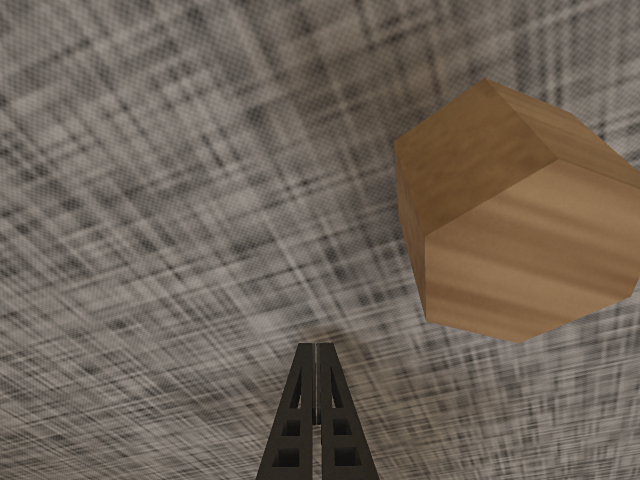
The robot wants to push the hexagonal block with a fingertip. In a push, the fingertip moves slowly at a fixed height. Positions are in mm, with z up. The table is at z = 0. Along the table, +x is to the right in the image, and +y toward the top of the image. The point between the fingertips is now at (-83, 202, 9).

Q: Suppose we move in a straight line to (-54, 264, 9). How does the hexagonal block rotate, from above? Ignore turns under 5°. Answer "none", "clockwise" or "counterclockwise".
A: clockwise

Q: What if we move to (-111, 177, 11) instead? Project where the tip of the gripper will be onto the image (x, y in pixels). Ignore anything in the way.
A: (232, 403)

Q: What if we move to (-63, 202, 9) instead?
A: (385, 351)
